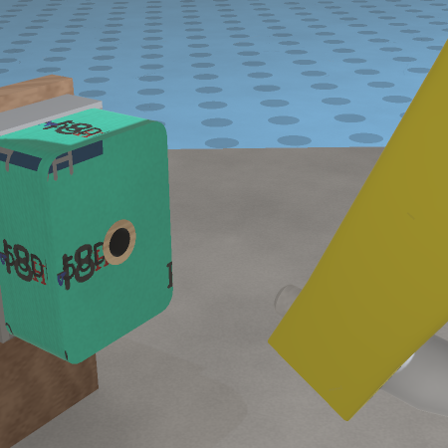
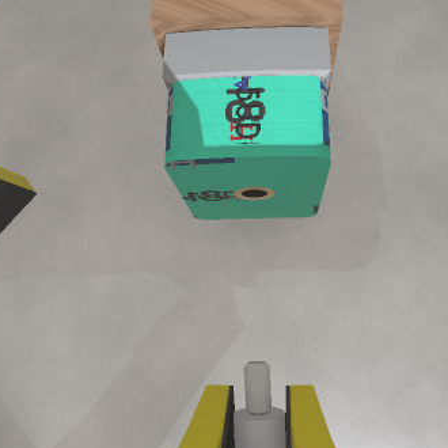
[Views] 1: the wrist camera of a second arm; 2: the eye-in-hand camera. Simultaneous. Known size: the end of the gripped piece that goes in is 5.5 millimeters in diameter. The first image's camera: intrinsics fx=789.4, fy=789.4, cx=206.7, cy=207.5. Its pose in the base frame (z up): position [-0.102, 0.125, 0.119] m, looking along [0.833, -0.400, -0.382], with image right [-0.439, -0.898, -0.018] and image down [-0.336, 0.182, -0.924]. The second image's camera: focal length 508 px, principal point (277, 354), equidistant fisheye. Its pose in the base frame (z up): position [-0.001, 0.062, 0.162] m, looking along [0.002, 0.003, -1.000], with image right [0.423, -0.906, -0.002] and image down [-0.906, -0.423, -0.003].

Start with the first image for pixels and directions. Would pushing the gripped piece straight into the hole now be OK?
Not yet. Tilt the gripped piece's tail end 8° toward the top of the picture and 6° nearer to the camera, pivoting on its tip. Then push it straight in.

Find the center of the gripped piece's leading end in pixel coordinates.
(280, 297)

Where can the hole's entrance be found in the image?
(119, 242)

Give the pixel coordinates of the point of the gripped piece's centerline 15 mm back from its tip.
(361, 338)

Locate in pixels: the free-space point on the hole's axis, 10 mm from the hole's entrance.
(159, 255)

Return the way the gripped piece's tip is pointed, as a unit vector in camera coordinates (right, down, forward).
[-0.79, -0.37, 0.49]

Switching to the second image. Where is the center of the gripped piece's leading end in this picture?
(256, 362)

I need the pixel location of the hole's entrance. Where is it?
(254, 193)

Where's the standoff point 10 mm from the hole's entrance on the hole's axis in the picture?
(254, 237)

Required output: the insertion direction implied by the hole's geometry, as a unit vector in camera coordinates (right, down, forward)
[-0.02, -1.00, 0.00]

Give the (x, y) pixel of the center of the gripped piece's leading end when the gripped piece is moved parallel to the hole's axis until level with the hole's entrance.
(254, 193)

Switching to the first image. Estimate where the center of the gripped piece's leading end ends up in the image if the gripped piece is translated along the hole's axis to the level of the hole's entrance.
(119, 242)

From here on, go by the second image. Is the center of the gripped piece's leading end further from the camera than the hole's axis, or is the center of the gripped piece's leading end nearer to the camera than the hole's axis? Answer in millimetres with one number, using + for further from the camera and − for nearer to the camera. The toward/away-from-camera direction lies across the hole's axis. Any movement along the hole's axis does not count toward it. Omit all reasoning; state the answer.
0.0
